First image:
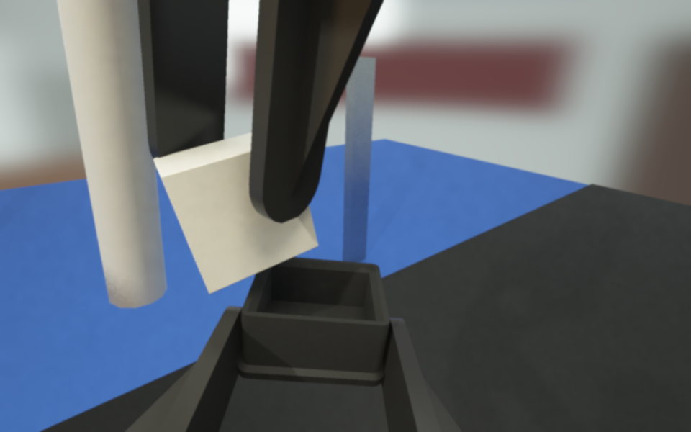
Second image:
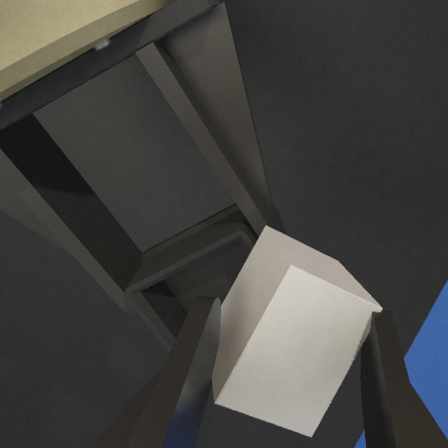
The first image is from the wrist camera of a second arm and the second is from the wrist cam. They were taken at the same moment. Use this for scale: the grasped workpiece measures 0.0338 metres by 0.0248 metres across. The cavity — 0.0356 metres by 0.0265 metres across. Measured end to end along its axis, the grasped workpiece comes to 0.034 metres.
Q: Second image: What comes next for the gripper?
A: Swing the grasped workpiece's back end 10 deg left and 12 deg to the far side, pivoting on its leading end. Turn it 30 deg clockwise, as seen from its back end. Move the grasped workpiece 18.1 mm left and 11.8 mm to the far side. Then guide it straight in.

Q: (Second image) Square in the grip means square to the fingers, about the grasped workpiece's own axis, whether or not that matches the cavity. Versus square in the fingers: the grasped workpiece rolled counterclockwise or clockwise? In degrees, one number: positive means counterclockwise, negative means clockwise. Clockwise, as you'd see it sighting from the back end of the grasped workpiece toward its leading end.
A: -25
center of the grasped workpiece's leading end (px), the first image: [254, 252]
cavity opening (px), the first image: [319, 285]
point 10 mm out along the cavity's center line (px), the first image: [321, 259]
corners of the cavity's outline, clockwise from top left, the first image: [271, 260], [369, 268], [376, 316], [255, 307]
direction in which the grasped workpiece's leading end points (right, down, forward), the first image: [0.16, 0.89, 0.43]
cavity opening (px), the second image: [211, 302]
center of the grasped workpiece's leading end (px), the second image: [274, 294]
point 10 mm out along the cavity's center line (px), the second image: [205, 322]
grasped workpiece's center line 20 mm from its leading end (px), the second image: [288, 325]
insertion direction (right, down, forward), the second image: [-0.05, -0.31, 0.95]
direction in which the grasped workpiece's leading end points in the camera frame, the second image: [-0.27, -0.15, 0.95]
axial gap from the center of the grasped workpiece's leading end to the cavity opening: 8.9 mm
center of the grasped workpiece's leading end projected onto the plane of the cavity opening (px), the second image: [275, 278]
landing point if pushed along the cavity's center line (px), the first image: [254, 276]
